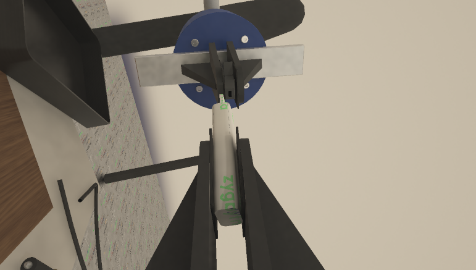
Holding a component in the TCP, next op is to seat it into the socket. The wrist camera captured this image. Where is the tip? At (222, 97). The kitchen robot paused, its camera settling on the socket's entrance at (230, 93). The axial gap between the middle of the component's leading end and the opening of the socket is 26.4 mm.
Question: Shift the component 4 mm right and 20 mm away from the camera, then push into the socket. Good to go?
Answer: No. Roll the component 9° clockwise, as seen from its tail end. Then make that move, and slide it straight in.
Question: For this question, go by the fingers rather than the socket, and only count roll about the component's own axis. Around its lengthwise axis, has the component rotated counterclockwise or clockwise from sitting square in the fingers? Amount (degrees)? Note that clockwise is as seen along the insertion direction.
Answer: Unclear from this view: somewhere between 2° counterclockwise and 43° counterclockwise. A closer look or another angle would help.
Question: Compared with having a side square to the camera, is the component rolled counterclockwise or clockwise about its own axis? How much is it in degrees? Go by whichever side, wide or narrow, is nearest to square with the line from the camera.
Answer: Can't tell exactly from this view: somewhere between 6° clockwise and 35° counterclockwise. I'd look again from closer, or from another side.
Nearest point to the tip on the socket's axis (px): (233, 131)
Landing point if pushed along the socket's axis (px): (220, 60)
